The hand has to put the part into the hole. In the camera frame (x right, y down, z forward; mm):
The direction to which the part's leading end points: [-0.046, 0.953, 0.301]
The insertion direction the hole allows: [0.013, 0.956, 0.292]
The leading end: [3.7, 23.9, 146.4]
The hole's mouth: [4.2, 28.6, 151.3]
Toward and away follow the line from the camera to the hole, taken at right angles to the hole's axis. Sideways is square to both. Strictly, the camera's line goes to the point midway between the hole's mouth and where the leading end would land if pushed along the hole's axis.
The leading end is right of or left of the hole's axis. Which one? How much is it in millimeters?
left, 0.3 mm
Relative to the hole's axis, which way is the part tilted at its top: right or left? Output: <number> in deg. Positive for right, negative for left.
3
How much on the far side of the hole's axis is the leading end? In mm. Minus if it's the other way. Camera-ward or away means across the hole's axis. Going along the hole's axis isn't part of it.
-3.3
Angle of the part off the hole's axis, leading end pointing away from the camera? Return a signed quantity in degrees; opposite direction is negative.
0
